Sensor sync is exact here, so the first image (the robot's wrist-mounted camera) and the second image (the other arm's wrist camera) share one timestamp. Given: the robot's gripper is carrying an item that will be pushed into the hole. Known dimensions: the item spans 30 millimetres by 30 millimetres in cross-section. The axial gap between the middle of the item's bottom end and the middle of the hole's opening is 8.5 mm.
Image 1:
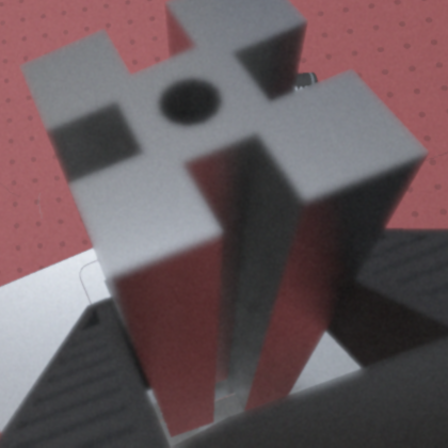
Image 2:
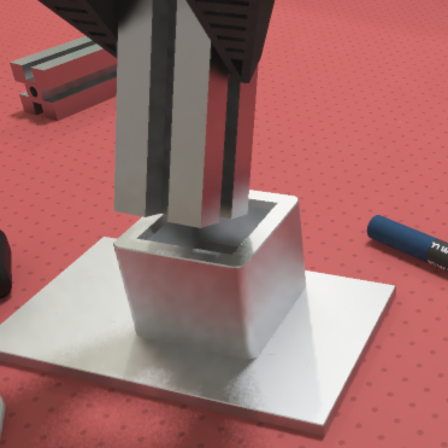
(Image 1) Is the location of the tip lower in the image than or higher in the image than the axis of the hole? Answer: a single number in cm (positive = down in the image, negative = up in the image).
1.11
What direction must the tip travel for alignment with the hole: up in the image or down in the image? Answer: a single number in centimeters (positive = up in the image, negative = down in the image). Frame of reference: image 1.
1.11
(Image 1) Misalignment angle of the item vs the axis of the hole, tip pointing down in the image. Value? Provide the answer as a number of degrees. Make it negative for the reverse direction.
20
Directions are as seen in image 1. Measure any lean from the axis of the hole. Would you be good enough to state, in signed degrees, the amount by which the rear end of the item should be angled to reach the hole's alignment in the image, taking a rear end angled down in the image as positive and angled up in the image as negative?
+20°
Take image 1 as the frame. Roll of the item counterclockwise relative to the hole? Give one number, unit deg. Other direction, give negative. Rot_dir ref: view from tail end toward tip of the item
-1
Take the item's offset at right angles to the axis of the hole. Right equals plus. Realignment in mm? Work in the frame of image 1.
-2.3 mm
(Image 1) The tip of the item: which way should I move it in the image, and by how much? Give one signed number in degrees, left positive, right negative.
6°
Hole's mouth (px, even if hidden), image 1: (186, 314)
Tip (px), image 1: (201, 359)
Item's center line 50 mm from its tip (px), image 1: (198, 293)
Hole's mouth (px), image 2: (209, 220)
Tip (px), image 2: (183, 212)
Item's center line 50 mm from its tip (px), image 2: (191, 48)
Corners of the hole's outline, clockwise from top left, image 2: (144, 236), (192, 193), (270, 204), (229, 250)
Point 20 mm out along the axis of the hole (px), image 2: (200, 165)
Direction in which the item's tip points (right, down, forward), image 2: [-0.11, 0.96, 0.27]
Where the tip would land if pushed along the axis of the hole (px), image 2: (187, 235)
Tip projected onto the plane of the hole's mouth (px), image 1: (197, 356)
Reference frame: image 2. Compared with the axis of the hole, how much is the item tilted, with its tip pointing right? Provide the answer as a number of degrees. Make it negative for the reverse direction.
-13
